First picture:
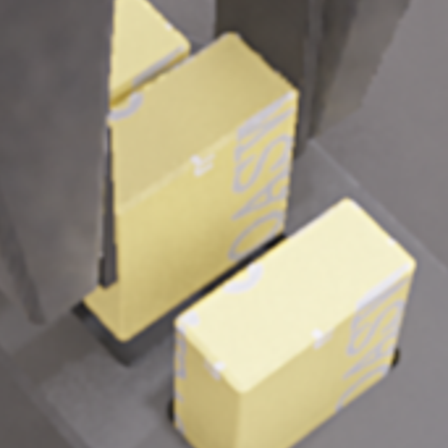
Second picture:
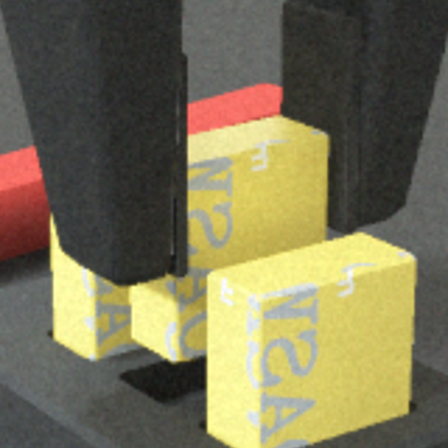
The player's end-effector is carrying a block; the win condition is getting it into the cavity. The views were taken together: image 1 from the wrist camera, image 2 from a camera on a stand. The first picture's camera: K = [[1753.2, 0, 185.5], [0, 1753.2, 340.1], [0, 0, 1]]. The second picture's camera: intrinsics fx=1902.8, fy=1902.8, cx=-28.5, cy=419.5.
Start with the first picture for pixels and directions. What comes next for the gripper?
It's lined up and straight, so guide it straight in.
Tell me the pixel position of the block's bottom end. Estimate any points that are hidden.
(175, 254)
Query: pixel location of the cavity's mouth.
(181, 273)
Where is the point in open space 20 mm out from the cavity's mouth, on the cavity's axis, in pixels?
(183, 147)
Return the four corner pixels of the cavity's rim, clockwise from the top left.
(59, 297), (230, 179), (301, 250), (128, 373)
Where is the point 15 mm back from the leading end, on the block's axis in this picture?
(176, 158)
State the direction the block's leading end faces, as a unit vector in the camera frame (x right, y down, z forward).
[-0.01, 0.49, 0.87]
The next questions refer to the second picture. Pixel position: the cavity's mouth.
(222, 367)
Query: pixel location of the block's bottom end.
(227, 332)
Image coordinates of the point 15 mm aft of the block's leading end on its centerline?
(228, 193)
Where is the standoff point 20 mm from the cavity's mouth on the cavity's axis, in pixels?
(222, 184)
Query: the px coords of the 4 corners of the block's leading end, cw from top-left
(135, 340), (275, 301), (319, 323), (176, 364)
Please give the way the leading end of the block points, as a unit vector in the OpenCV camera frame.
[0.05, 0.90, 0.43]
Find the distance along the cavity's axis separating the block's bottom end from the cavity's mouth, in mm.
3.9
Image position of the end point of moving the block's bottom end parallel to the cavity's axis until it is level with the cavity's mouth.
(227, 366)
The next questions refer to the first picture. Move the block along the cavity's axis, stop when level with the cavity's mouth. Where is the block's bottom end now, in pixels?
(175, 277)
